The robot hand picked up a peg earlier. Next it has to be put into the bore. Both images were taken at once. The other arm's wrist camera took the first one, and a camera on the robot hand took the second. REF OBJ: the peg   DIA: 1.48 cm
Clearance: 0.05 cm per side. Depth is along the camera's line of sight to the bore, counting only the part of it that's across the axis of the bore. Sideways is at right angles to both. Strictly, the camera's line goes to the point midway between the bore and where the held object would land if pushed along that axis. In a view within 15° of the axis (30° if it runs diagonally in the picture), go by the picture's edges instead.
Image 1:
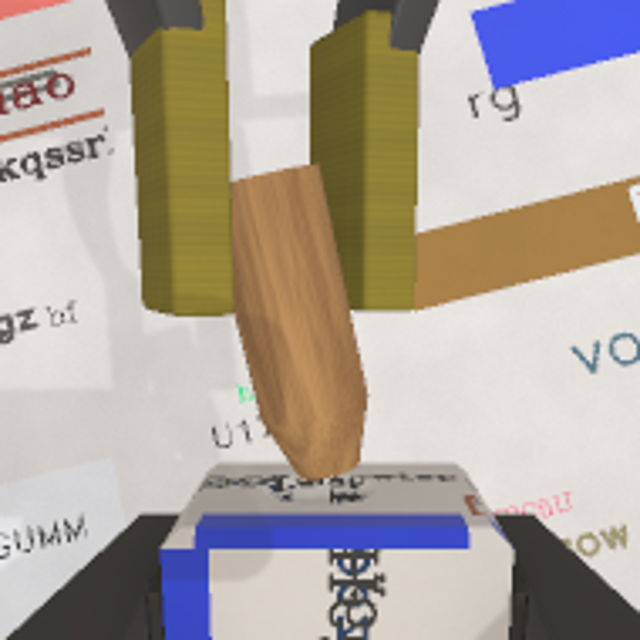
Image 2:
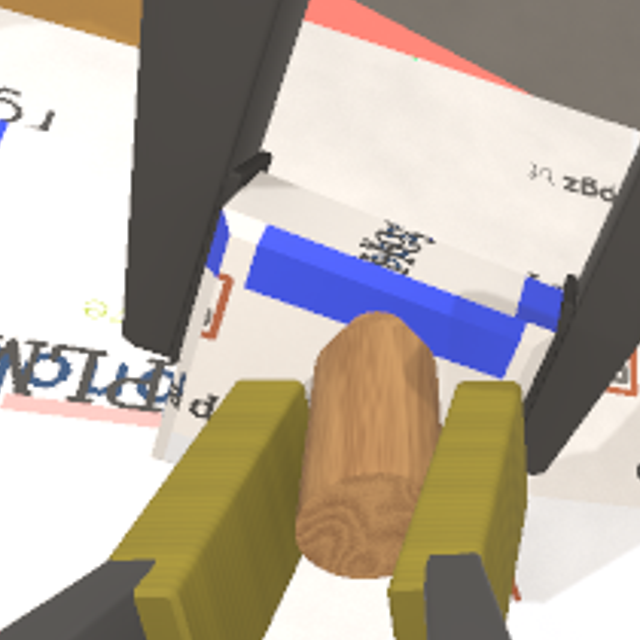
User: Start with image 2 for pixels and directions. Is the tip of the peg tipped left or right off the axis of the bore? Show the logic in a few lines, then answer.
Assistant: Tip at (377, 338)
30 mm back along its center line: (374, 476)
If it were straight, that would be at (309, 469)
The difference has a component of 61.7 px right
At about 9.57 px/mm, that's 61.7 / 9.57 = 6.4 mm
Its tail end leans asin(6.4 / 30) = 12° that way, so its tip points left
Answer: left
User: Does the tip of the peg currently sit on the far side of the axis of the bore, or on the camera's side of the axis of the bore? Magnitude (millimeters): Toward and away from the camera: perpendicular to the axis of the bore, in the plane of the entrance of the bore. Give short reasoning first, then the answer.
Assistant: Image 2: tip at (377, 338), bore at (360, 418)
Image 1: tip at (328, 469), bore at (321, 488)
Let g be the gap along the axis, d the offset away from image 2's camera, and s the offset to the right in image 2
s ≈ -2.7 mm
In image 2 it looks -10.8 mm out along the axis: 0.6 g + 0.8 d + 0.01 s = -10.8
In image 1 it looks 2.6 mm out along the axis: 0.97 g + 0.24 d + 0.02 s = 2.6
Solving: g = 7.5 mm, d = -19.1 mm
Answer: 19.1 mm to the camera's side
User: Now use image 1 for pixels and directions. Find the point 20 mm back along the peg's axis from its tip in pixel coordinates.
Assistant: (295, 324)
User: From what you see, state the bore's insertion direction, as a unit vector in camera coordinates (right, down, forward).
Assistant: [0.00, 0.97, 0.26]
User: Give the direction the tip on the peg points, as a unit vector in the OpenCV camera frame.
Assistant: [0.22, 0.93, 0.29]
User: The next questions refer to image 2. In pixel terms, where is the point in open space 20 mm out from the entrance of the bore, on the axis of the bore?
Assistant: (320, 501)
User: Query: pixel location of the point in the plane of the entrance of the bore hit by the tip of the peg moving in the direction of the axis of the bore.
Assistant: (390, 313)
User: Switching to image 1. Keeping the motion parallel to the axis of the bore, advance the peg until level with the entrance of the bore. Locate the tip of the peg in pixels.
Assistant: (329, 521)
